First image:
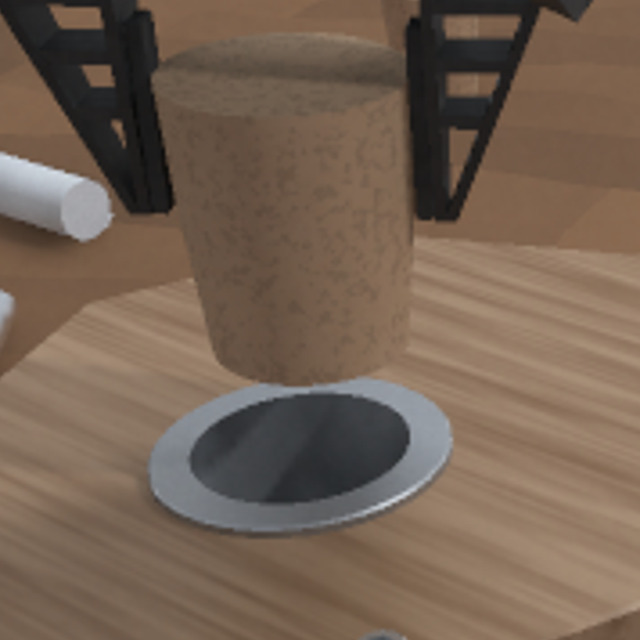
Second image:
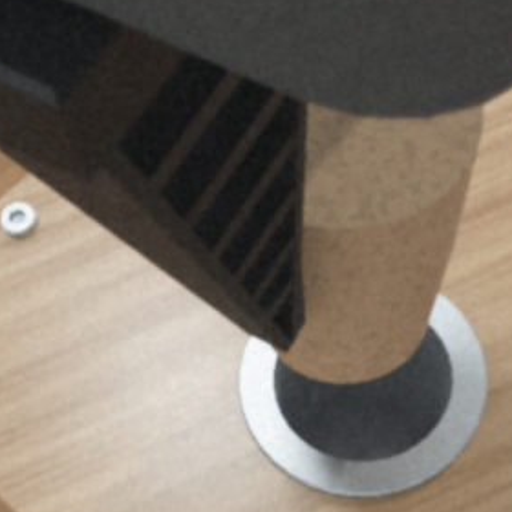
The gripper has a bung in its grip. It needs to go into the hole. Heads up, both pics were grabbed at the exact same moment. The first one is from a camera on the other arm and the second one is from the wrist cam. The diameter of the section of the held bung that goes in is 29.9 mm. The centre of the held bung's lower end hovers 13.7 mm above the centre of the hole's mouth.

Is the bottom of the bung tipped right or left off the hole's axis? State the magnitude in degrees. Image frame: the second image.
1 degree left
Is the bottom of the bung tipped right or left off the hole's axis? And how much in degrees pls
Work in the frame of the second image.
1 degree left
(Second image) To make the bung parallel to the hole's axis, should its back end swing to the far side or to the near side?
near side
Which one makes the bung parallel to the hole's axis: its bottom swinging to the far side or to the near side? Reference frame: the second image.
far side
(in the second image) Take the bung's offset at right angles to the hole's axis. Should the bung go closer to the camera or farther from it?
Closer
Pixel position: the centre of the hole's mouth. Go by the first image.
(300, 445)
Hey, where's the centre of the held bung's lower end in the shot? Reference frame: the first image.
(311, 339)
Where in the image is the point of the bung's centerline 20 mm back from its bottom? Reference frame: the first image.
(297, 199)
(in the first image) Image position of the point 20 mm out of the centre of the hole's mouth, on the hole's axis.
(278, 313)
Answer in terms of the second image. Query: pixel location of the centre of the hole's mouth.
(362, 377)
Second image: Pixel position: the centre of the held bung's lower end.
(343, 306)
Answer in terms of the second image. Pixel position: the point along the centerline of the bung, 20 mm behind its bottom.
(343, 214)
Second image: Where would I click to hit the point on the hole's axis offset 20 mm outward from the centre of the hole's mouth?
(361, 309)
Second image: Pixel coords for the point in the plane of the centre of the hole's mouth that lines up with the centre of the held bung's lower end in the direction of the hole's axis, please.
(346, 353)
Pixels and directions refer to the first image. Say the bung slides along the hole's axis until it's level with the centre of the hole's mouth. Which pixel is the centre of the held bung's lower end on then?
(325, 428)
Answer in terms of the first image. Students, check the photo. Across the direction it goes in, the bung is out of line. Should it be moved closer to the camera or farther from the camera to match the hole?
Closer
